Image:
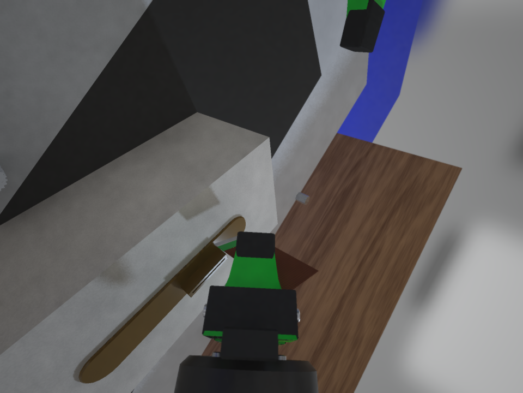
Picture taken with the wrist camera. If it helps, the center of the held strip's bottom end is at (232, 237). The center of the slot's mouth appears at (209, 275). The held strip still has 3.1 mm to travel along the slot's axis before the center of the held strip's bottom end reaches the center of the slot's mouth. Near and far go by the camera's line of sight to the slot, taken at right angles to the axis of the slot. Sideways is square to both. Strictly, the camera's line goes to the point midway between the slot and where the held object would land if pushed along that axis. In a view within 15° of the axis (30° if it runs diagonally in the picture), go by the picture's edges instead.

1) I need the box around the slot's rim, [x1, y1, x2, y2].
[192, 258, 224, 292]

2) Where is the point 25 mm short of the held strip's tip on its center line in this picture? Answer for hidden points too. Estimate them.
(259, 254)

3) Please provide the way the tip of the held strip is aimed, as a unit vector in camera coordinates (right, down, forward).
[-0.71, -0.26, 0.65]

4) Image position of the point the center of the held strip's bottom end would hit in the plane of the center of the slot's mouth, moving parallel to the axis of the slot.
(228, 235)

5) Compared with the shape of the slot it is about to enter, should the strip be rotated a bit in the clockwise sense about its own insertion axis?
No

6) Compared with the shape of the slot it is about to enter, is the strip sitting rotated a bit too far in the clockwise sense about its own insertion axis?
Yes

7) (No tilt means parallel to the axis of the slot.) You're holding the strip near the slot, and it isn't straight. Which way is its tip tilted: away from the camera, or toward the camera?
away

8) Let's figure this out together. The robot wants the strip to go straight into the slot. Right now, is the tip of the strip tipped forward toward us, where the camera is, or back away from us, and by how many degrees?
Back away from us, 13 degrees.

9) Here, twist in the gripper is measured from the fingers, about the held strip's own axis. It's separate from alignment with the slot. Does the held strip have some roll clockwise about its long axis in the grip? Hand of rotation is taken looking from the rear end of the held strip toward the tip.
yes
